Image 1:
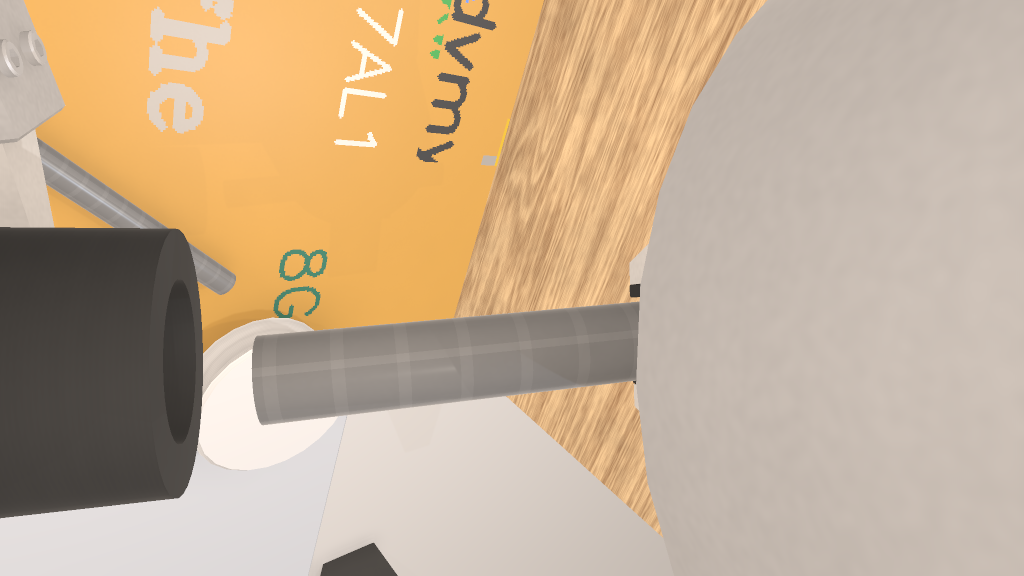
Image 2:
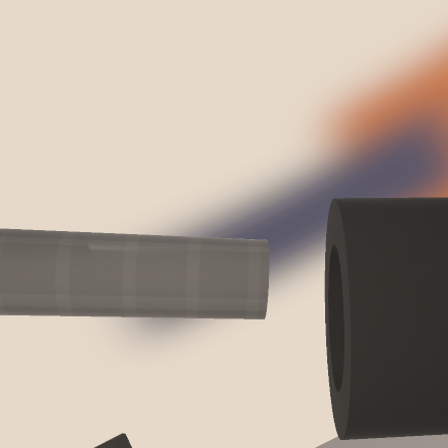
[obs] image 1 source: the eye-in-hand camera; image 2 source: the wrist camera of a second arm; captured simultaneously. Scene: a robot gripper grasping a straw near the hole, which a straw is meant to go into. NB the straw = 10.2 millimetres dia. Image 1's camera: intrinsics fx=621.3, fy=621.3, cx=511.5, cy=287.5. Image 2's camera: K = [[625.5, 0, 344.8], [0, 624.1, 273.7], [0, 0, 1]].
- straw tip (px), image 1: (260, 380)
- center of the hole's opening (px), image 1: (181, 360)
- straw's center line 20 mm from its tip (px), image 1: (435, 361)
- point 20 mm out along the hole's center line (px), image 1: (357, 351)
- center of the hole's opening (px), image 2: (335, 317)
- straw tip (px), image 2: (265, 279)
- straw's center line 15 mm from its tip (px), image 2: (142, 275)
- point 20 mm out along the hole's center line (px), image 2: (177, 322)
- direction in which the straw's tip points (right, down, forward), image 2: [0.98, 0.03, 0.21]
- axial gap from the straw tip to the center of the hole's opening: 8.9 mm
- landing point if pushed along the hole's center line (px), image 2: (334, 278)
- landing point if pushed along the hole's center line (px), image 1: (173, 385)

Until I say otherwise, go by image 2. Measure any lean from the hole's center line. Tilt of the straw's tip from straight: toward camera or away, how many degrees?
Away, 5°

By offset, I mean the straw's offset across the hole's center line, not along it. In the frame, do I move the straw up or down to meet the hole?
down

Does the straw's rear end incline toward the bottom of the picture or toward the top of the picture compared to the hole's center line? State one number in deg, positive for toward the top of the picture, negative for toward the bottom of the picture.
3
